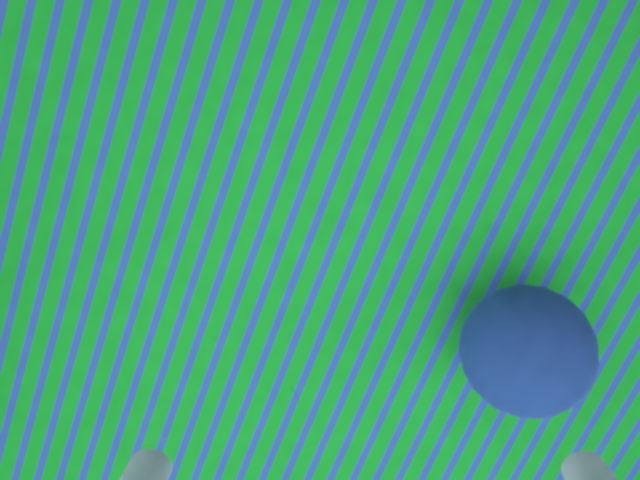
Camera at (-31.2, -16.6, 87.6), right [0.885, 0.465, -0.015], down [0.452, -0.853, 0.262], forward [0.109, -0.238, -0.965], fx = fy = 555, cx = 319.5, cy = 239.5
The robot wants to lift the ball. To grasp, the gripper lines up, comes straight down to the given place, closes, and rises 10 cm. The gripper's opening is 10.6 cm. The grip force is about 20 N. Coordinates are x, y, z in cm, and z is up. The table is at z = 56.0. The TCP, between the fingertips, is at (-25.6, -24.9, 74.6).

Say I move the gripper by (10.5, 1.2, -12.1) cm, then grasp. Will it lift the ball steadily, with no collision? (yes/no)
no

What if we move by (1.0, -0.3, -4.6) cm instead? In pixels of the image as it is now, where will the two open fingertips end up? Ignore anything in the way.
(230, 399) and (527, 400)

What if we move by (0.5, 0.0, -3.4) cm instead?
(214, 404) and (531, 405)

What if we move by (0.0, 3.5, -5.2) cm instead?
(253, 292) and (557, 292)
